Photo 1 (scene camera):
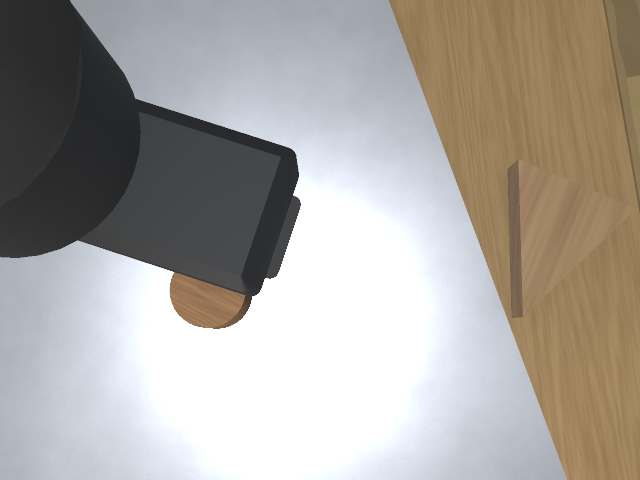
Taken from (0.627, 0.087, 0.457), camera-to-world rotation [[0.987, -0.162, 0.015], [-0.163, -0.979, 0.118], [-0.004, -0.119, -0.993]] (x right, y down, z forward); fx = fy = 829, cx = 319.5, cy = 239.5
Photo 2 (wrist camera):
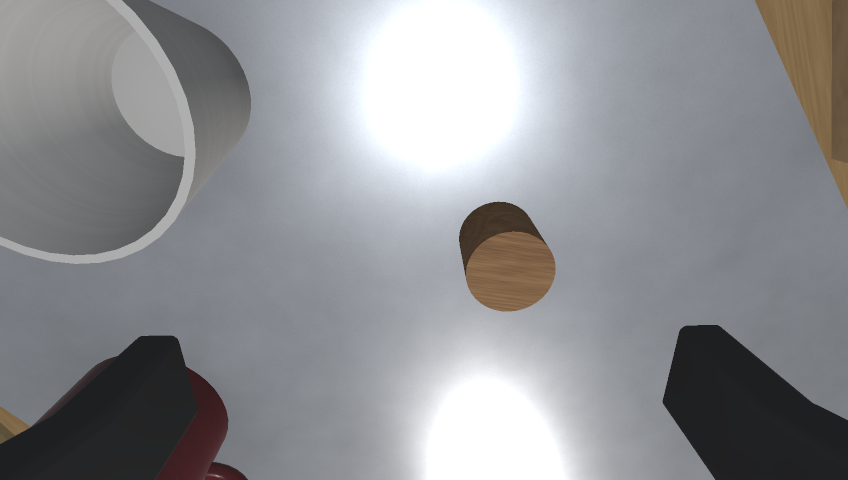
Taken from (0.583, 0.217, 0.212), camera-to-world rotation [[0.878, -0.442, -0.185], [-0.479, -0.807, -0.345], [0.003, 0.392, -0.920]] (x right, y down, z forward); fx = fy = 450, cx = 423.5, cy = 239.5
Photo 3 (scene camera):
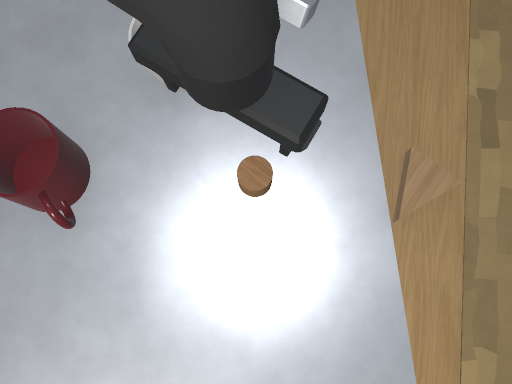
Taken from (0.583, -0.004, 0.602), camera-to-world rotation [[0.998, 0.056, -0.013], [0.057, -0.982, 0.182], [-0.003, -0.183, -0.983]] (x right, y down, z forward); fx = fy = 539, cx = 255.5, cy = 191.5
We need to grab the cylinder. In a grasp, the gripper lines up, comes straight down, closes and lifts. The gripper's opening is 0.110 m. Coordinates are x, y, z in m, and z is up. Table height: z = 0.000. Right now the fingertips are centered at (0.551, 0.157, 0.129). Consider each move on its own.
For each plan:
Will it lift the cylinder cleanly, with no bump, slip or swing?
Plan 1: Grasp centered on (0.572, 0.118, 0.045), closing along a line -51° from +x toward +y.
No
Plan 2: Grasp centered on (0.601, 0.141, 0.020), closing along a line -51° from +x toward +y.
No
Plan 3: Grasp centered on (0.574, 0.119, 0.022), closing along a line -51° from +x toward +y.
Yes
